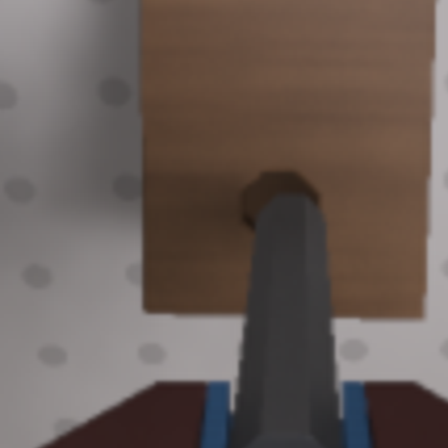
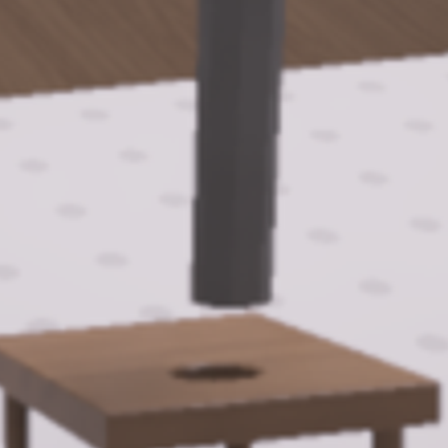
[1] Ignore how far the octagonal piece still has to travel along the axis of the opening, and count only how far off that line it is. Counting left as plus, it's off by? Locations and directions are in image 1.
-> -2.3 mm
